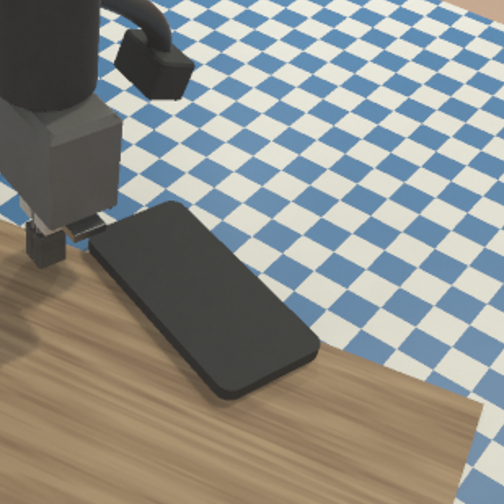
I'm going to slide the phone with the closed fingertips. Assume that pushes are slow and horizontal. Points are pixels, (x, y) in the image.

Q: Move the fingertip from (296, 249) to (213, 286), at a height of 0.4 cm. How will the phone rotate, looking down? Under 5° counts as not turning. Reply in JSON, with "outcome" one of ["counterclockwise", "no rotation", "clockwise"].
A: {"outcome": "no rotation"}
